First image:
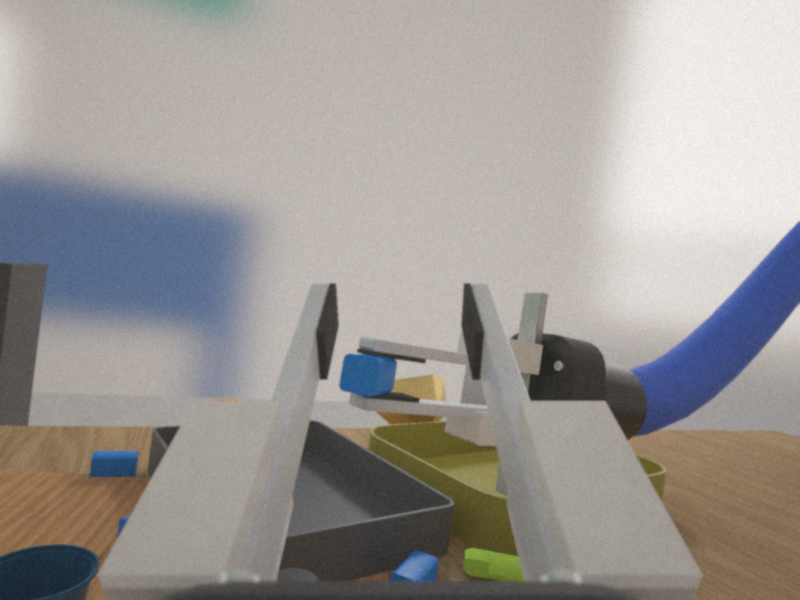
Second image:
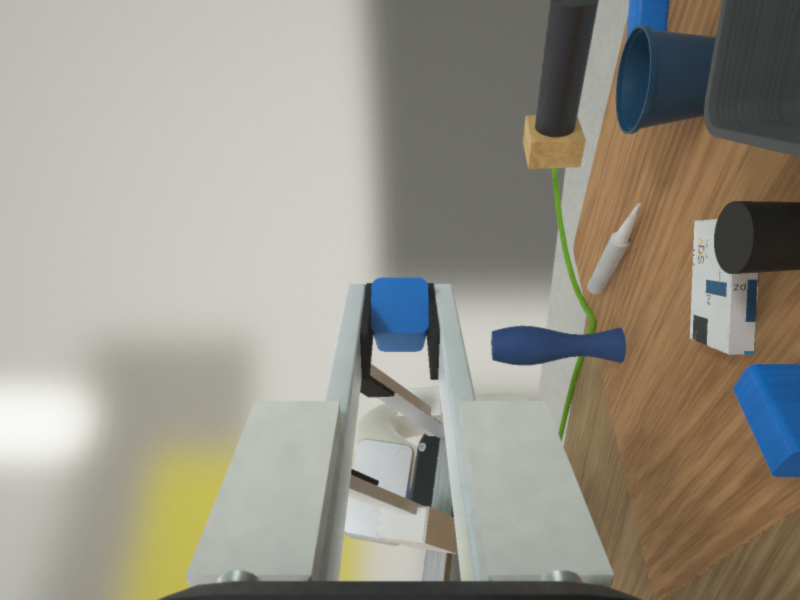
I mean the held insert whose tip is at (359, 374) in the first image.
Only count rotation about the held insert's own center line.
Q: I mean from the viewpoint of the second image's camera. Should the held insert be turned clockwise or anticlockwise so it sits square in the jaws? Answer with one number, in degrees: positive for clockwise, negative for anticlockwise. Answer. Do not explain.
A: 0
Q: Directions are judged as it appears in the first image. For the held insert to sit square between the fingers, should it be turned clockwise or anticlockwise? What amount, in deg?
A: 0°
